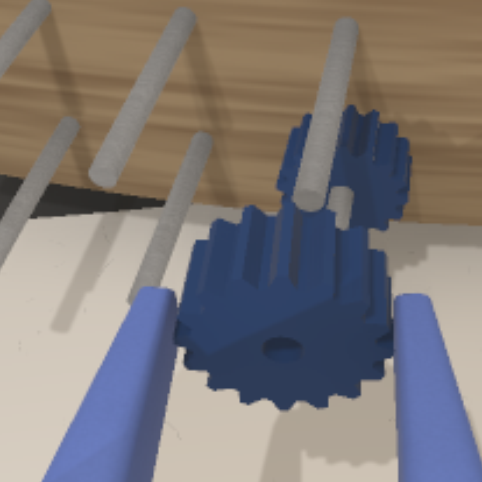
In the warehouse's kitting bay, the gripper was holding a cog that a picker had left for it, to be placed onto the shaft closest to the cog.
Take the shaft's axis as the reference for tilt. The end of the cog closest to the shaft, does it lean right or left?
It leans left.

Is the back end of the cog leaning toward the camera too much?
Yes

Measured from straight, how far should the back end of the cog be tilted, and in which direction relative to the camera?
6.2°, away from the camera

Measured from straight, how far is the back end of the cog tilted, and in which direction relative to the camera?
6.2°, toward the camera
